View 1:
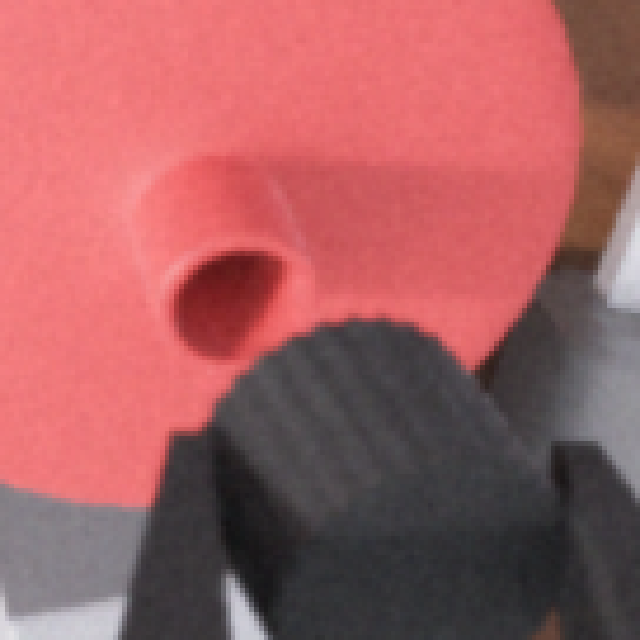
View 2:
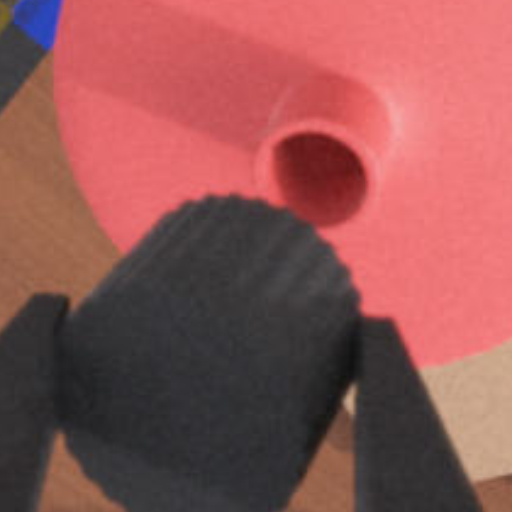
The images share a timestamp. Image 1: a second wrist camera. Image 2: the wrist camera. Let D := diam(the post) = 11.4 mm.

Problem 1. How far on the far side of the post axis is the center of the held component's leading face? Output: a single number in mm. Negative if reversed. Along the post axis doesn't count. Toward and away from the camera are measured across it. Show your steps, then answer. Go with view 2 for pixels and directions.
View 2: leading end at (247, 308), post at (314, 180)
View 1: leading end at (332, 441), post at (238, 306)
Let g be the gap along the axis, d the offset away from view 2's camera, and s the offset to the right in view 2
s ≈ -1.6 mm
In view 2 it looks 10.6 mm out along the axis: 0.49 g + 0.87 d + 0.01 s = 10.6
In view 1 it looks 9.6 mm out along the axis: 0.61 g - 0.65 d - 0.44 s = 9.6
Solving: g = 17.2 mm, d = 2.5 mm
Answer: 2.5

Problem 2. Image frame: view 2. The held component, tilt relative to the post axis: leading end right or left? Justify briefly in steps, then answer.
Leading end at (247, 308)
10 mm back along its center line: (194, 383)
If it were straight, that would be at (216, 389)
The difference has a component of 23.1 px left
At about 14.65 px/mm, that's 23.1 / 14.65 = 1.6 mm
Its back end leans asin(1.6 / 10) = 9° that way, so its leading end points right
Answer: right

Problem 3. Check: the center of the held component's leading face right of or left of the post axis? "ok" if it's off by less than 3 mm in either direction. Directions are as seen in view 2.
ok
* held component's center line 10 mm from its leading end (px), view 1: (399, 548)
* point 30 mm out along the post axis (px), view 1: (347, 613)
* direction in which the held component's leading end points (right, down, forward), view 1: [-0.28, -0.42, 0.87]
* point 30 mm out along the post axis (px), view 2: (239, 395)
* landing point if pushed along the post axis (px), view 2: (289, 197)
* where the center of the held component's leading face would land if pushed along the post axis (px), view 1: (270, 279)
